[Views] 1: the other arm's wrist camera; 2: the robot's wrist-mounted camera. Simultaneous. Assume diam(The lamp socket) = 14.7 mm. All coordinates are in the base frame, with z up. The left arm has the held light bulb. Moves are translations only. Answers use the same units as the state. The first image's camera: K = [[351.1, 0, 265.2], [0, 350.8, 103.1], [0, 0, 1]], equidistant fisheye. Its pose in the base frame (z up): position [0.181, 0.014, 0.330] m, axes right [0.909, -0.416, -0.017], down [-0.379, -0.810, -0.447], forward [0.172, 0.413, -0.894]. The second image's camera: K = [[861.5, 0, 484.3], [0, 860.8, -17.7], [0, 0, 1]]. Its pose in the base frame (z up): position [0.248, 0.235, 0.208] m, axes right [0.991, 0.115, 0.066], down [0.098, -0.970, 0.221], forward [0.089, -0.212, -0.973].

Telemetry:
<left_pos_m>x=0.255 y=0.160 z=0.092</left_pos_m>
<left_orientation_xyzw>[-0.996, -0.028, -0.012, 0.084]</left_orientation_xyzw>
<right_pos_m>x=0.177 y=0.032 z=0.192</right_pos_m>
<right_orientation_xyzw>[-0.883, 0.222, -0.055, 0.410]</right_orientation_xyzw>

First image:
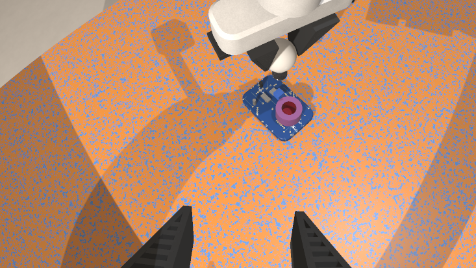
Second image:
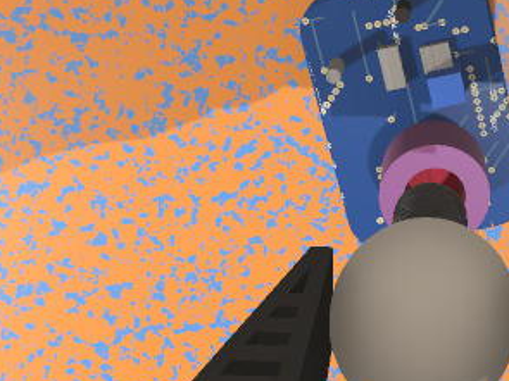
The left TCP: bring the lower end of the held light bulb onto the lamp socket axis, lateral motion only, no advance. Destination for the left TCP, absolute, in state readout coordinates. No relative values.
x=0.258 y=0.143 z=0.092

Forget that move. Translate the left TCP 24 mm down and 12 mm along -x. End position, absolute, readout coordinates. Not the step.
x=0.243 y=0.160 z=0.068
